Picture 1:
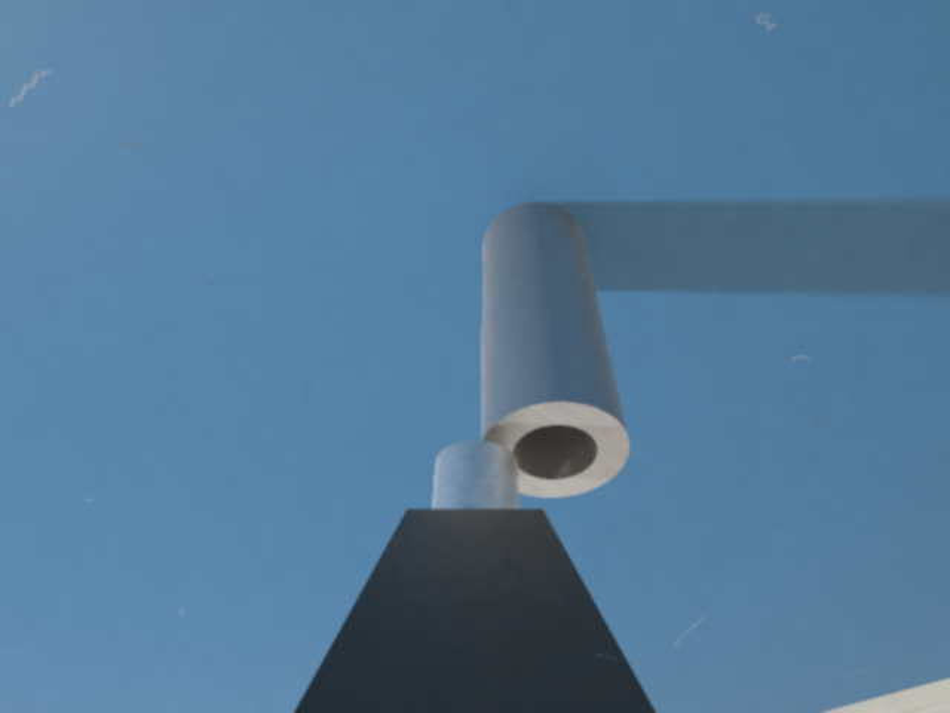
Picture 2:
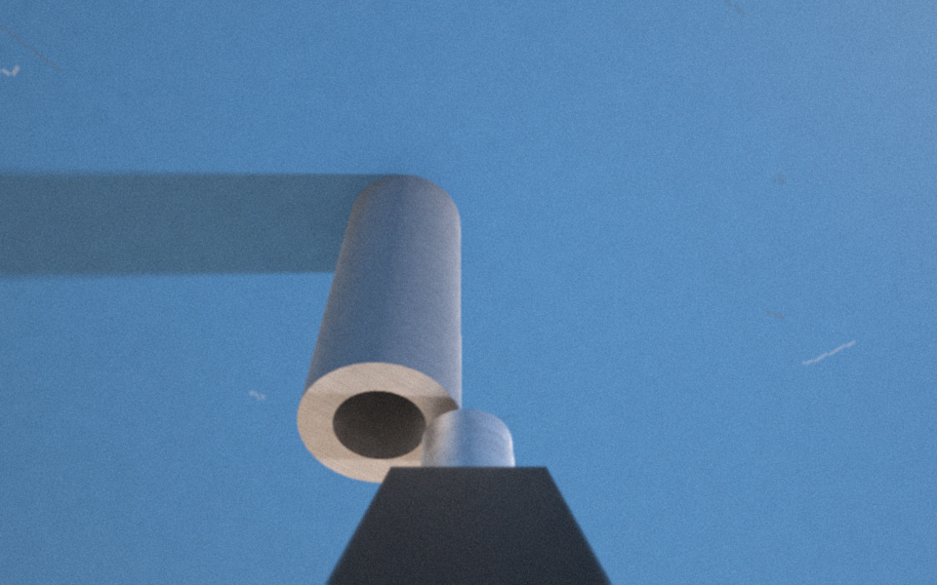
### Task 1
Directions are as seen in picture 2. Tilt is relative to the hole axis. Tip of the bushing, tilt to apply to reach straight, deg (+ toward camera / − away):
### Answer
4.5°

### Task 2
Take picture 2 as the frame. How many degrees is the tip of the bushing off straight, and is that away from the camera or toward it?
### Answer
4.5°, away from the camera

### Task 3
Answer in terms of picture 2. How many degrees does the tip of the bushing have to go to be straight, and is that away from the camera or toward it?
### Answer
4.5°, toward the camera

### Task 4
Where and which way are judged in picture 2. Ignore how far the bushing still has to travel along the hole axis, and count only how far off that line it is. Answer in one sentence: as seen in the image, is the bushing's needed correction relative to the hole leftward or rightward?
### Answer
Its needed correction is leftward.

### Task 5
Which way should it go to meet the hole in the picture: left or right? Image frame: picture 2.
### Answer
Left

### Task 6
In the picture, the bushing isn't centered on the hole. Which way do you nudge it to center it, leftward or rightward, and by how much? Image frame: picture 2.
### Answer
Leftward, 8.4 mm
